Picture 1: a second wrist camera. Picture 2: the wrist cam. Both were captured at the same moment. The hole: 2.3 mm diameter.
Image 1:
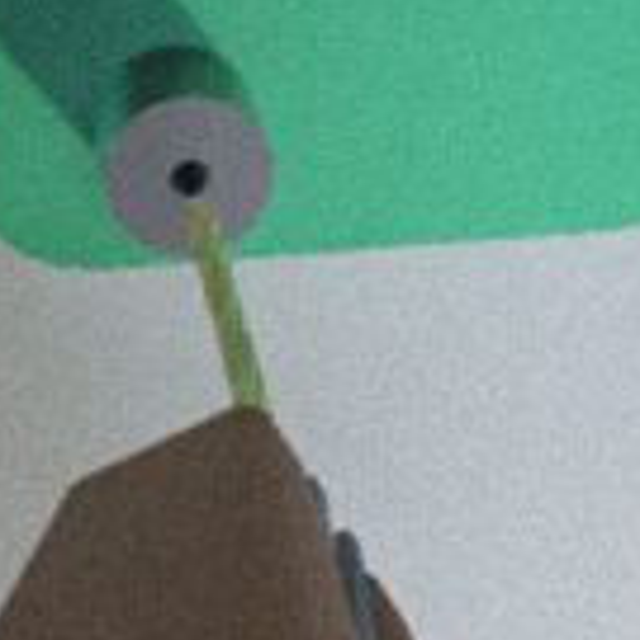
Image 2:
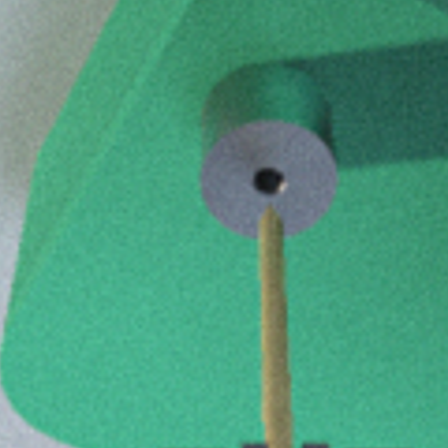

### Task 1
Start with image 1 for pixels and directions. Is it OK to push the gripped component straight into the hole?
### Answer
Yes. It's lined up and straight, so guide it straight in.
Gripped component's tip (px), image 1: [195, 200]
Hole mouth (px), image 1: [189, 178]
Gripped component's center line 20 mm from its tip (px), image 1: [238, 354]
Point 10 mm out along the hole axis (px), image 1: [208, 245]
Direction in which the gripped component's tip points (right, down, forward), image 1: [-0.10, -0.51, 0.86]
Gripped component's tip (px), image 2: [270, 205]
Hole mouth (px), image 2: [268, 182]
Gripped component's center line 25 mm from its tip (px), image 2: [278, 413]
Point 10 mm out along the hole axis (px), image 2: [272, 253]
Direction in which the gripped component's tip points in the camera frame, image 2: [0.01, -0.64, 0.77]
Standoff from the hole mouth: 3.4 mm
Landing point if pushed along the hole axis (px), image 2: [269, 181]
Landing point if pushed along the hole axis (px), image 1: [189, 178]
